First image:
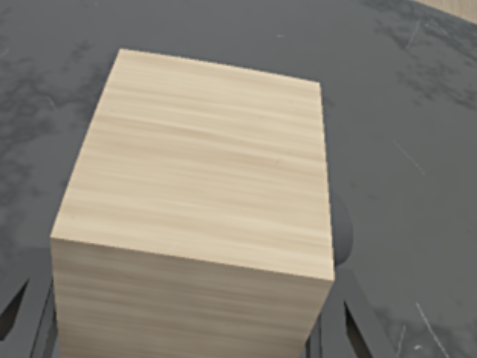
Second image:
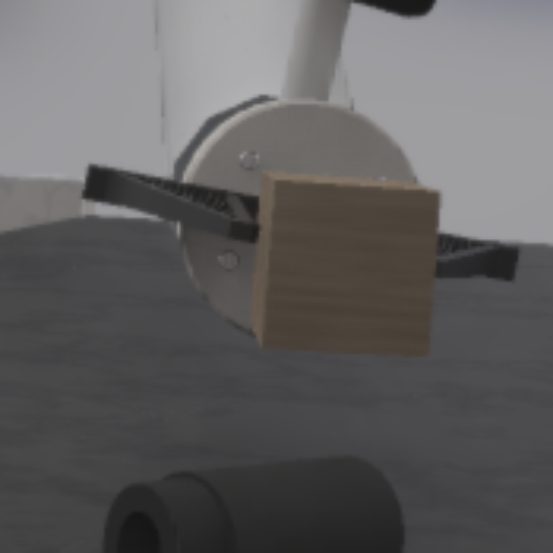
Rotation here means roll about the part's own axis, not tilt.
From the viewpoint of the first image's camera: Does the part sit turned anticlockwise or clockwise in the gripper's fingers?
clockwise
